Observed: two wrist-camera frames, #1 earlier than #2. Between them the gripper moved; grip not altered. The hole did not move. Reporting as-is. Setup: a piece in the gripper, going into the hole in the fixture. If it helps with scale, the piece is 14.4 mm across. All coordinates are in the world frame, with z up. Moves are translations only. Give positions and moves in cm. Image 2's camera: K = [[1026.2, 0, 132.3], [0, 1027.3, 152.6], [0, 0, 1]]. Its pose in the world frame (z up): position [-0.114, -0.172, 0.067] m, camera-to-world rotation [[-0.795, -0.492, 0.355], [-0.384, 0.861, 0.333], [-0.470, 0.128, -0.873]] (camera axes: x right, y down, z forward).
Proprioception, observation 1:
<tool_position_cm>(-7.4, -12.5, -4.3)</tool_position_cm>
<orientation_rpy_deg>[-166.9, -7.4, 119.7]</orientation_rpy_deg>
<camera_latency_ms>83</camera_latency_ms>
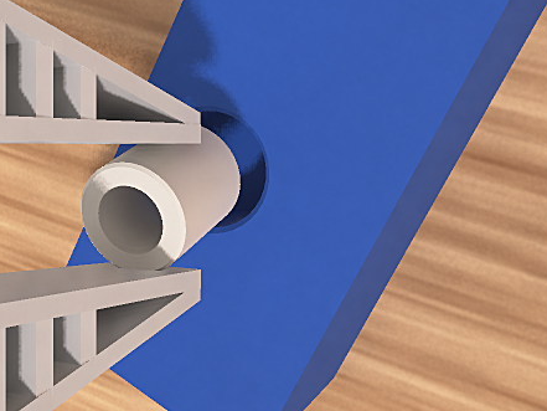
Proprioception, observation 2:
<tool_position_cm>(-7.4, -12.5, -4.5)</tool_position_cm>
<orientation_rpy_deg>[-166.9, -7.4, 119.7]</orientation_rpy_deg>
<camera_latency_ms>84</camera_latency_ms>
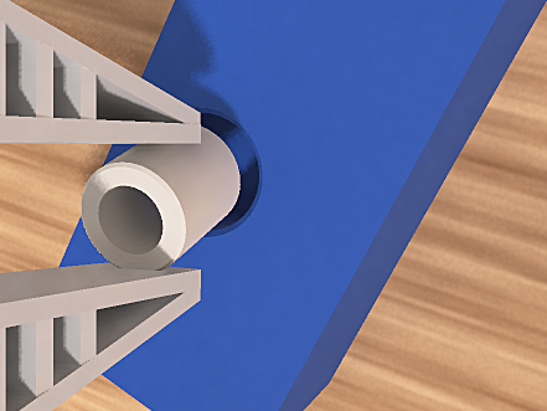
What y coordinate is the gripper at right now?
-12.5
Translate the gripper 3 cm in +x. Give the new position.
(-4.4, -12.5, -4.5)
